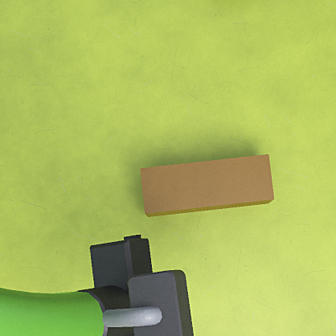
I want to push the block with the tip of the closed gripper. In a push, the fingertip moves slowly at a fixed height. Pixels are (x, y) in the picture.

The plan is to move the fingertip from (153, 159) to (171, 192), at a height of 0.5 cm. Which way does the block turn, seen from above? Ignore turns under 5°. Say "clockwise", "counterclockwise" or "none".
counterclockwise
